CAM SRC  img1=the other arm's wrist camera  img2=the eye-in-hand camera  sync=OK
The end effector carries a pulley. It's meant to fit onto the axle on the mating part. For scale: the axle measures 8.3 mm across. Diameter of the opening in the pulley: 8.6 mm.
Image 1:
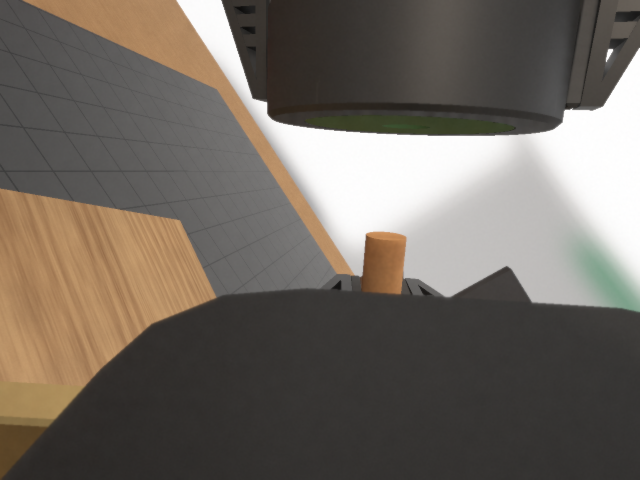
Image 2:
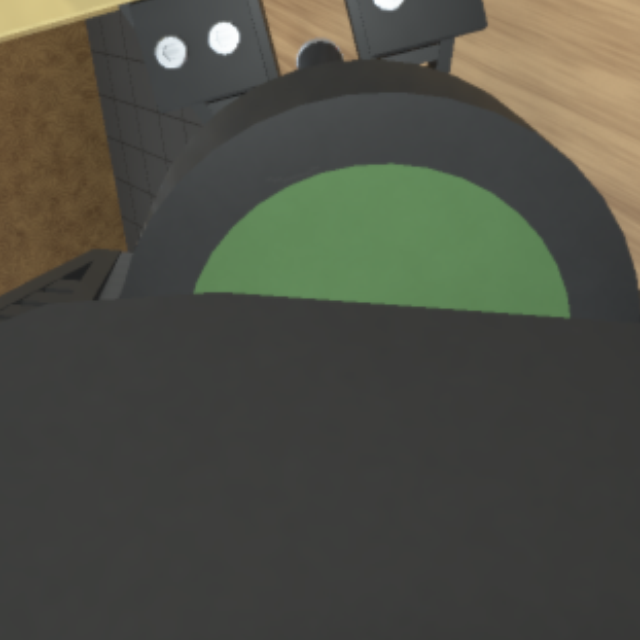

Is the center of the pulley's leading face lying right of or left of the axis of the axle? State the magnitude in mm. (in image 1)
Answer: 1.8 mm right
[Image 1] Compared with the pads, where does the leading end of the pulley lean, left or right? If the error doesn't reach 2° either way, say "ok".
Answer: ok
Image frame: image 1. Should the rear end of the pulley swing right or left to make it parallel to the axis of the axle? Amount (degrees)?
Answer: 1° right
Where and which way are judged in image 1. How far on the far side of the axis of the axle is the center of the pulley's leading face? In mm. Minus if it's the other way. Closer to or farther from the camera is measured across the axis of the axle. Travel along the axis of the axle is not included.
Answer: -4.1
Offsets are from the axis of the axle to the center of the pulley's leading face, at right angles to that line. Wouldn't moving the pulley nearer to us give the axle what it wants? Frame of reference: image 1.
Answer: No
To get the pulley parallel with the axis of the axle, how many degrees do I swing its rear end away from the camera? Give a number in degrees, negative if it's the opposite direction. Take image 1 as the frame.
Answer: -1
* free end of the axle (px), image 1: (386, 235)
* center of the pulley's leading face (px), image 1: (405, 126)
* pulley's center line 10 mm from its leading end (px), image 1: (410, 68)
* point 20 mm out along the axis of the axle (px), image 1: (395, 134)
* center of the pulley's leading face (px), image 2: (358, 272)
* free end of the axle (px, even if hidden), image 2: (361, 236)
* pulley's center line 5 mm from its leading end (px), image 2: (363, 291)
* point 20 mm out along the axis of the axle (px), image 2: (375, 298)
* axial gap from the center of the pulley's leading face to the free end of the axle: 21.2 mm
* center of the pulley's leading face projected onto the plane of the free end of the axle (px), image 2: (345, 210)
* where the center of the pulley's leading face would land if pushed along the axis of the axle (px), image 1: (394, 240)
